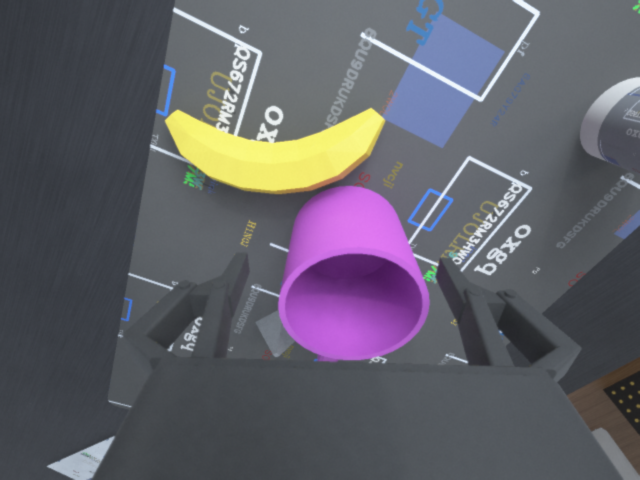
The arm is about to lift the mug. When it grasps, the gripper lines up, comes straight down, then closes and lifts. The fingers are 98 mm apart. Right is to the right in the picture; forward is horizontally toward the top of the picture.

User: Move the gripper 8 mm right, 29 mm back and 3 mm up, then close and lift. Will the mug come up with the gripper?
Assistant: Yes
